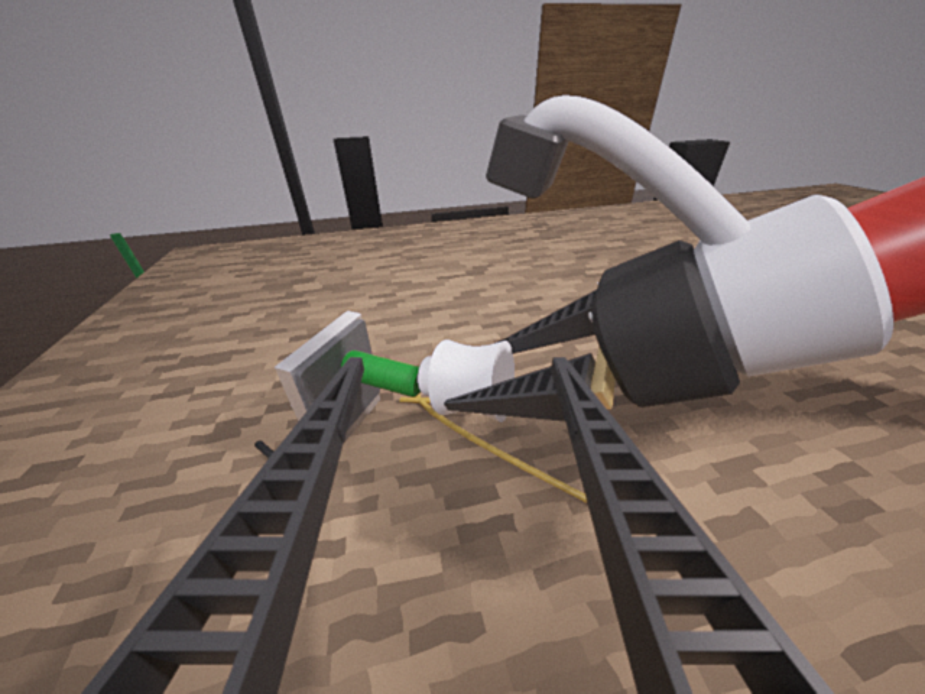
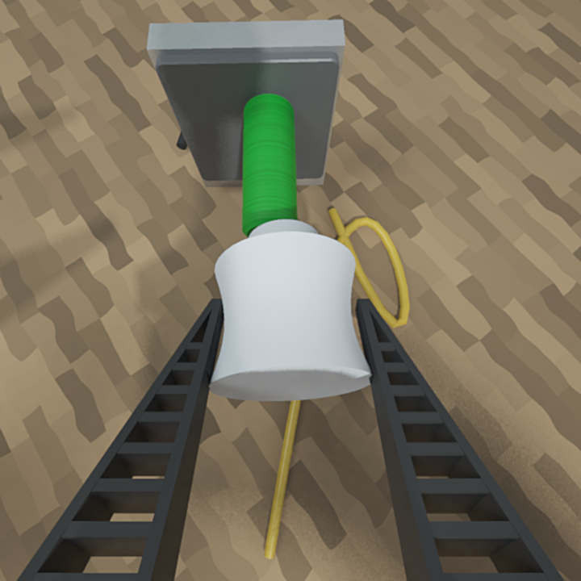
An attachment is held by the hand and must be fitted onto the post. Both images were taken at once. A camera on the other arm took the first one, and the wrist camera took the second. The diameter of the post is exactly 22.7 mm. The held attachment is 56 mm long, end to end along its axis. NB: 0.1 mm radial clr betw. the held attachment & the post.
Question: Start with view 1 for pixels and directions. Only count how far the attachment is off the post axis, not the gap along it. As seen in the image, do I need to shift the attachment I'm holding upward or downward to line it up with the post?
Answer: downward

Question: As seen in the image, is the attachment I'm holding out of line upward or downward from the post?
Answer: upward

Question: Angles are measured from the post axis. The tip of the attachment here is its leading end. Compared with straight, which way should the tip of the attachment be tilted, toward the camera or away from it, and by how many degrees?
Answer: Toward the camera, 6.8°

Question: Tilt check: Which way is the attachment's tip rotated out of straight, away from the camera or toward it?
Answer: The tip is rotated 6.8° away from the camera.

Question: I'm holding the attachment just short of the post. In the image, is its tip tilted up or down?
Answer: Down

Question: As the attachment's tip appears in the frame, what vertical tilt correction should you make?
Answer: Tip tilted up

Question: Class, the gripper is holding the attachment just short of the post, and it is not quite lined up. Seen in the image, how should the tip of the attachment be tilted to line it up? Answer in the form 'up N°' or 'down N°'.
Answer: up 9.2°

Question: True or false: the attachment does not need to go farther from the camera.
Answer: True
